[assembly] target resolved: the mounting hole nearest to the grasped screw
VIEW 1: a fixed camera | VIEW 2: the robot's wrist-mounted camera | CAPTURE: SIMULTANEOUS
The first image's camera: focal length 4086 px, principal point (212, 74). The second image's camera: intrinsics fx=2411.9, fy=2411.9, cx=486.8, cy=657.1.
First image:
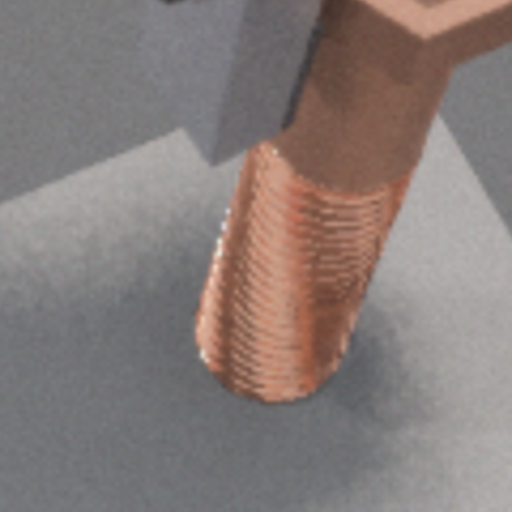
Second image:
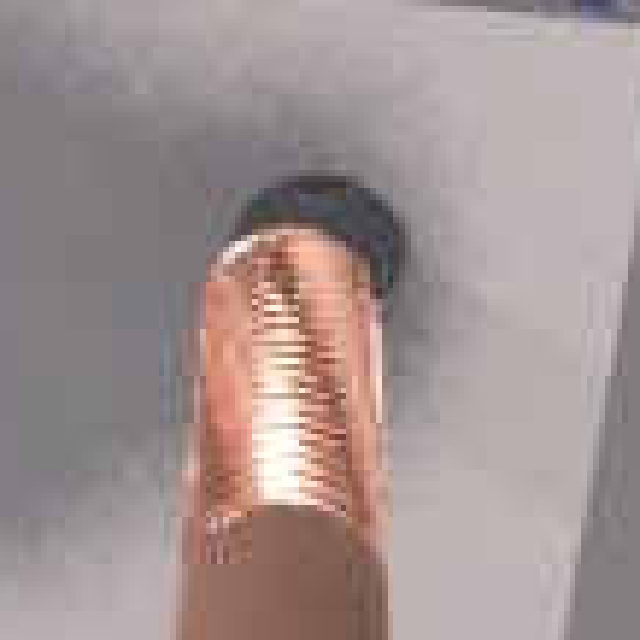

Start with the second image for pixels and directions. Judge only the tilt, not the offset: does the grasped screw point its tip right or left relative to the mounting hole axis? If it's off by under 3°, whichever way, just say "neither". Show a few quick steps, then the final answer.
Tip at (290, 303)
50 mm back along its center line: (285, 517)
If it were straight, that would be at (285, 517)
The difference has a component of 0.0 px left
At about 10.26 px/mm, that's 0.0 / 10.26 = 0.0 mm
Its back end leans asin(0.0 / 50) = 0° that way
Answer: neither

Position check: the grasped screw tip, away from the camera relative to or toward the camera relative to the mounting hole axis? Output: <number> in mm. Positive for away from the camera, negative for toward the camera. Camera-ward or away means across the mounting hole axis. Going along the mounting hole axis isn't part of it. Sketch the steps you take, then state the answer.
The second image: tip at (290, 303), mounting hole at (320, 259)
The first image: tip at (268, 335), mounting hole at (273, 331)
Let g be the gap along the axis, d the offset away from the second image's camera, and s the offset to the right in the second image
s ≈ -3.4 mm
In the second image it looks 5.0 mm out along the axis: 0.4 g + 0.92 d + 0.01 s = 5.0
In the first image it looks -0.7 mm out along the axis: 0.42 g - 0.57 d + 0.7 s = -0.7
Solving: g = 7.2 mm, d = 2.3 mm
Answer: 2.3

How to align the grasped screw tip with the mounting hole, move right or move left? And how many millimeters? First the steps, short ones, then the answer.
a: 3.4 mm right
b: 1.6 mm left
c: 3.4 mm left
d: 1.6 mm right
Tip at (290, 303), mounting hole at (320, 259)
Gap along the axis ≈ 7.3 mm
Pushed straight in, it lands at (291, 277)
Its miss has a component of 29.4 px left
Scale that way ≈ 8.53 px/mm
Offset = 29.4 / 8.53 = 3.4 mm
Answer: a
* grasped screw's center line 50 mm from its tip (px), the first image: (326, 170)
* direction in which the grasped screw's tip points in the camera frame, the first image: [-0.13, 0.45, 0.88]
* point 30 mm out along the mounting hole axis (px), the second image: (320, 373)
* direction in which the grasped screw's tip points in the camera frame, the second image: [-0.06, -0.54, 0.84]
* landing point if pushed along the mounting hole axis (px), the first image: (261, 357)
